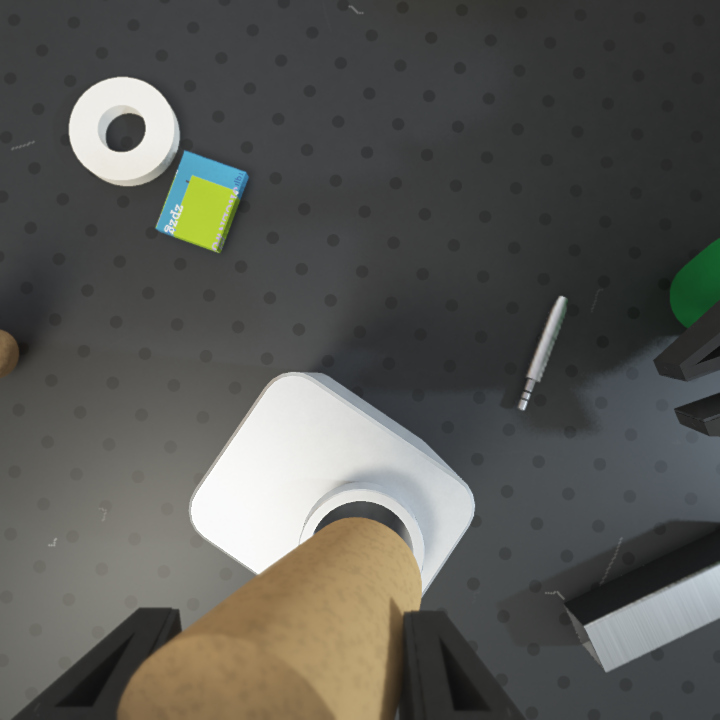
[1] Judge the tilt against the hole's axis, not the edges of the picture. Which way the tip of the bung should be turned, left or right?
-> It should be turned to the left.
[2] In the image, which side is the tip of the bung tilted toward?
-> Right
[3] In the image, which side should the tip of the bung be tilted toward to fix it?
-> Left
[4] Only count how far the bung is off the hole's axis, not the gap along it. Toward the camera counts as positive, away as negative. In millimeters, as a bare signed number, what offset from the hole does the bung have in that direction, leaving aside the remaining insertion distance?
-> 7
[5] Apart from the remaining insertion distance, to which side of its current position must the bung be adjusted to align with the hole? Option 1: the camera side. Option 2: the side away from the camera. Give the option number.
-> 2
